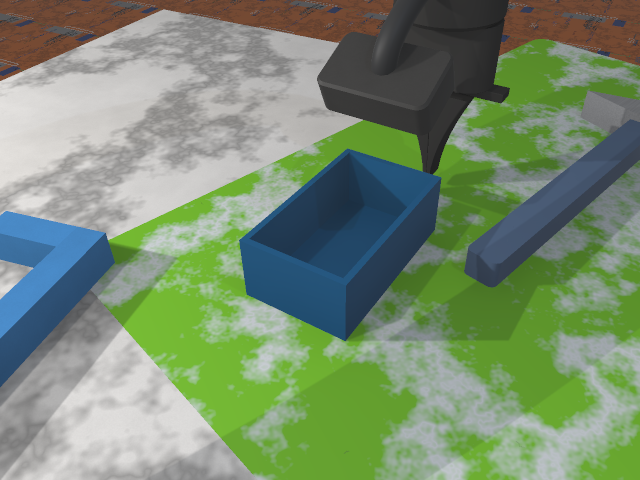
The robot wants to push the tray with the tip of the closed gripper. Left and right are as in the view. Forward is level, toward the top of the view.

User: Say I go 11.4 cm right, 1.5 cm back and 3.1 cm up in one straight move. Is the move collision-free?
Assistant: Yes
